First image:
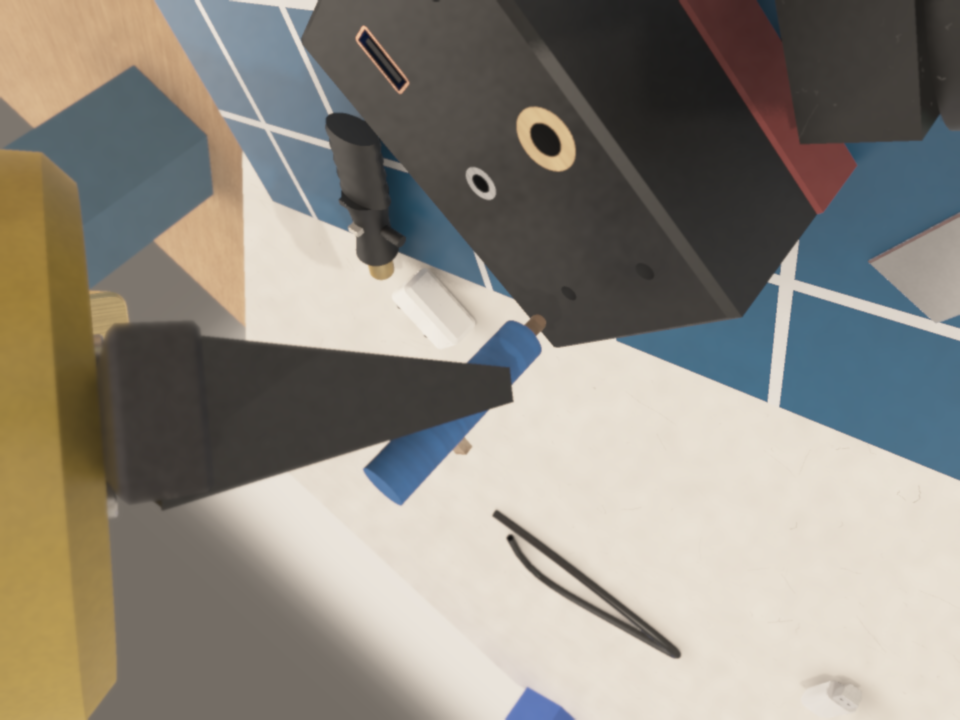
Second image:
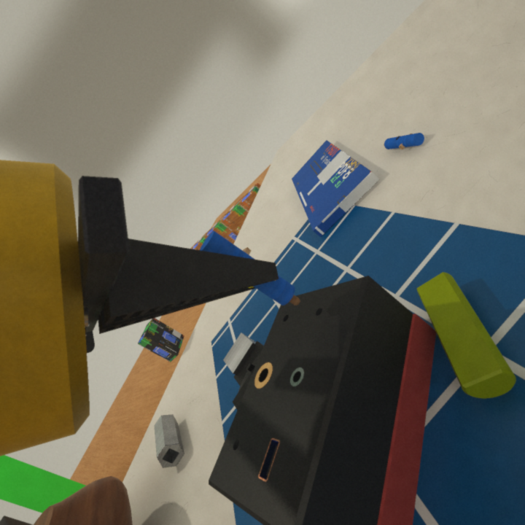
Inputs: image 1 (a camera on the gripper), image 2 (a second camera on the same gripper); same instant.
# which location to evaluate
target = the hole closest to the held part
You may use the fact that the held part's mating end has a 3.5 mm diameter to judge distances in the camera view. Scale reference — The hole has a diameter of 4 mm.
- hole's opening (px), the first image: (568, 293)
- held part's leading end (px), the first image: (540, 319)
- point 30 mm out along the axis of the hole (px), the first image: (482, 389)
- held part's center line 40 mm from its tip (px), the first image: (410, 456)
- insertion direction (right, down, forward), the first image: [0.62, -0.68, 0.38]
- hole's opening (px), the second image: (318, 311)
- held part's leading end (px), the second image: (297, 302)
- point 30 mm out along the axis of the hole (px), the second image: (268, 273)
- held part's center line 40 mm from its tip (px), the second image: (222, 251)
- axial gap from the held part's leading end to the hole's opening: 10.6 mm
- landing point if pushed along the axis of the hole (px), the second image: (315, 315)
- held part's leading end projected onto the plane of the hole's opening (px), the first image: (569, 286)

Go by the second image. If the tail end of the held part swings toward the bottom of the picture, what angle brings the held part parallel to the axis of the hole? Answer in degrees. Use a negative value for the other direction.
-2

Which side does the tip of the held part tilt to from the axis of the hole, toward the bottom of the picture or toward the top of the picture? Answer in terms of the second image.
up

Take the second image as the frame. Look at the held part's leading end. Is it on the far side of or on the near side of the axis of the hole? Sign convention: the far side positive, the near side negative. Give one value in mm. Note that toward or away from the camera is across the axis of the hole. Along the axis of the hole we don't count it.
1.0

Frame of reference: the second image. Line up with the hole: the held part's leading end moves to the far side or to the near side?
near side
